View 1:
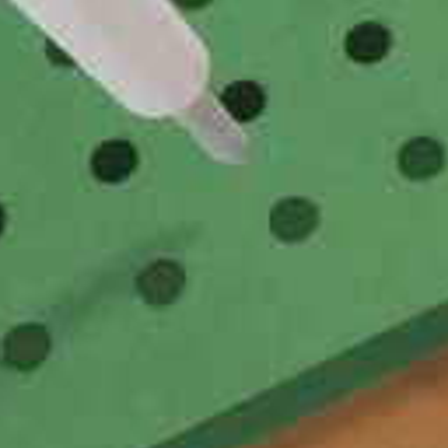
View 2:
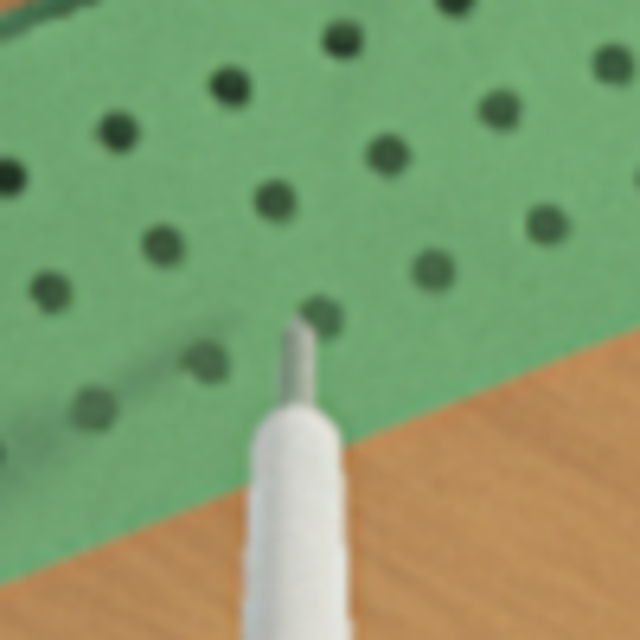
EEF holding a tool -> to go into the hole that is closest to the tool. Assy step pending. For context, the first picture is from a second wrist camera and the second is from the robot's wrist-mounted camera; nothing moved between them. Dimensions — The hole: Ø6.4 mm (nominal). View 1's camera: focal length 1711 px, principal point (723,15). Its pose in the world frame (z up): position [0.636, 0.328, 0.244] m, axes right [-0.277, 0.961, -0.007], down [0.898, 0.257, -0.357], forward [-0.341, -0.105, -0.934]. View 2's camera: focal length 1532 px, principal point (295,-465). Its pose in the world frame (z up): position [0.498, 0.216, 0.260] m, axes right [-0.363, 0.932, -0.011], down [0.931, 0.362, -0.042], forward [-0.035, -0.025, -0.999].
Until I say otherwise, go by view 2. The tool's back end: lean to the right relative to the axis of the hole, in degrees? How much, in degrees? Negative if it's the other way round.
0.4
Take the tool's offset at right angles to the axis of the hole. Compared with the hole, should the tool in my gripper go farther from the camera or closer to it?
It should go farther from the camera.
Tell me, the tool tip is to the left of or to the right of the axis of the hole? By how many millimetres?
left, 3.3 mm
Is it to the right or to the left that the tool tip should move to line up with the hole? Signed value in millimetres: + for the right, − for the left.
3.3
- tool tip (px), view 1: (245,161)
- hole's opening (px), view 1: (291,217)
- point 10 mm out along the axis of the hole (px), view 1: (271,197)
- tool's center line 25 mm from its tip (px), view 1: (187,99)
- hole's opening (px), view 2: (320,318)
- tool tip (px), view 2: (297,316)
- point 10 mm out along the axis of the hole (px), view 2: (320,350)
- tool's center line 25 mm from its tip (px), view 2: (296,407)
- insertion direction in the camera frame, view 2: [0.01, 0.04, 1.00]
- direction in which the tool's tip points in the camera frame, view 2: [0.00, 0.04, 1.00]
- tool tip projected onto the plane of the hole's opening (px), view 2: (298,284)
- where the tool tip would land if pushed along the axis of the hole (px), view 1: (266,182)
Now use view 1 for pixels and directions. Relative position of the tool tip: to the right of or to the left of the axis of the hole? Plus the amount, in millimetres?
left, 3.8 mm
